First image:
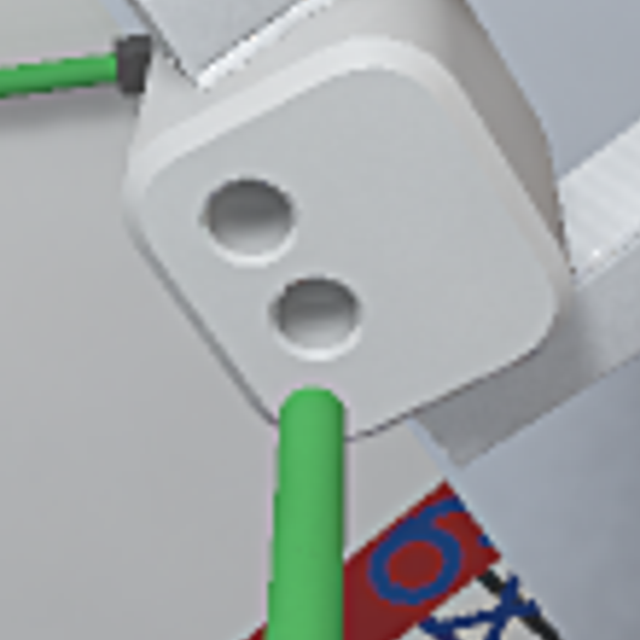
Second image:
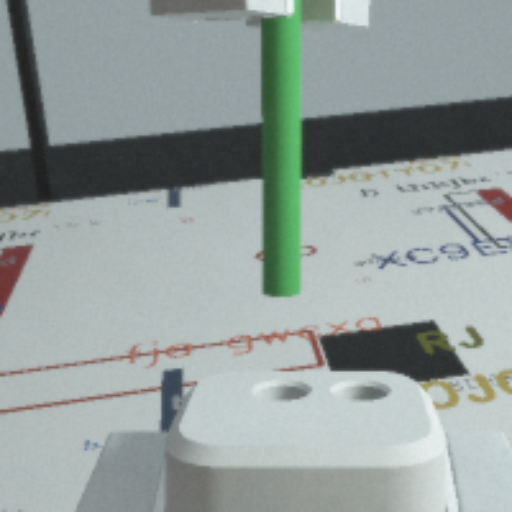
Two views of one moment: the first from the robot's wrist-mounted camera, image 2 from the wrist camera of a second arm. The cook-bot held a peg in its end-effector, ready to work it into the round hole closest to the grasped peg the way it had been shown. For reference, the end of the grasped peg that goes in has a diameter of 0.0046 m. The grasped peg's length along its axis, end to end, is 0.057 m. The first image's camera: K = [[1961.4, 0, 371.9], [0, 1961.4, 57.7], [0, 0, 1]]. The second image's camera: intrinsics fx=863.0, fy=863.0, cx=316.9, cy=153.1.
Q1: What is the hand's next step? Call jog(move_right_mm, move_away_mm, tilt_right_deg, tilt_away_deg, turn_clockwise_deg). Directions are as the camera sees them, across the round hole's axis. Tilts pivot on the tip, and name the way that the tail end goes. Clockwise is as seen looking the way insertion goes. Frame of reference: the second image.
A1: jog(0.0, 0.0, 0, 0, 0)
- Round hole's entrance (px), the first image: (316, 319)
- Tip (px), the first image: (313, 414)
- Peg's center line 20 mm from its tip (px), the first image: (305, 613)
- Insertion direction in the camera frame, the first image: [-0.01, -0.43, 0.90]
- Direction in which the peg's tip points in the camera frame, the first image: [-0.01, -0.43, 0.90]
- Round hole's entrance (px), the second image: (281, 390)
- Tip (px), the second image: (281, 292)
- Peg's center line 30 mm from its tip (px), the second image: (280, 41)
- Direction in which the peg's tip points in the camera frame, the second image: [0.00, 1.00, 0.07]
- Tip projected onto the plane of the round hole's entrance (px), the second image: (281, 390)
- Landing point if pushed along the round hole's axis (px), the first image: (316, 319)
